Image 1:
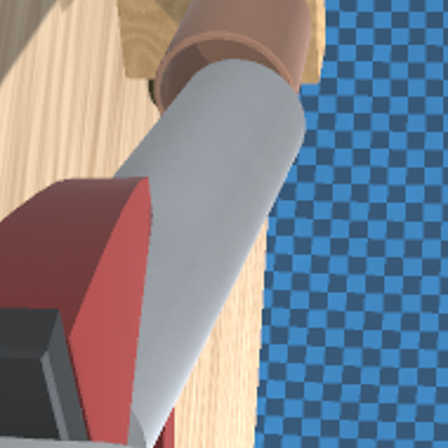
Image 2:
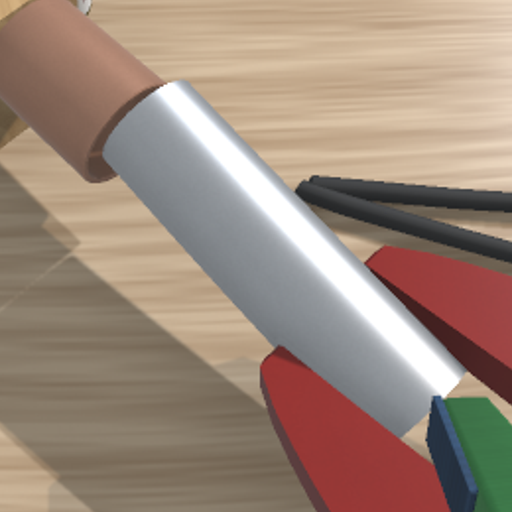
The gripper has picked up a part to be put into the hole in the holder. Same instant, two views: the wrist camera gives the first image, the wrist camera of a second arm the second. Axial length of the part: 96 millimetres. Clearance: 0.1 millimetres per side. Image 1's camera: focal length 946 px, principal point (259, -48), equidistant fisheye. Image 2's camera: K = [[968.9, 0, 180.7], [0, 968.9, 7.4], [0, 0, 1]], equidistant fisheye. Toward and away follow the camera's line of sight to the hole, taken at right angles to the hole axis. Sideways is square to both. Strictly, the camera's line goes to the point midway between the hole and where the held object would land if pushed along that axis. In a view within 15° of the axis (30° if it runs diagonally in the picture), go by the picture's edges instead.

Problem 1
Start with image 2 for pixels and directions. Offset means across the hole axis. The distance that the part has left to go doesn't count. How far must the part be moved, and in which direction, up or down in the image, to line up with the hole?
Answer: 5 mm down

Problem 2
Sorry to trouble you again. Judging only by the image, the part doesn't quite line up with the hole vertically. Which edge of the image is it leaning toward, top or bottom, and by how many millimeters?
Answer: Top, 5 mm

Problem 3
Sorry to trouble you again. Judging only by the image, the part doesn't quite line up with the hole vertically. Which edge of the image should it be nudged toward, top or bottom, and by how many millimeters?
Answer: Bottom, 5 mm

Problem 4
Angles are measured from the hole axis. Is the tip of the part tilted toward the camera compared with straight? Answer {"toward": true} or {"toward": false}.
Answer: {"toward": true}

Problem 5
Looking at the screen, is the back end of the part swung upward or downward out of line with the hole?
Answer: downward

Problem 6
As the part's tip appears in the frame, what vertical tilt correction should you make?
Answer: Tip tilted down

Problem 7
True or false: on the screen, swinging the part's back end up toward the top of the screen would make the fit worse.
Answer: False
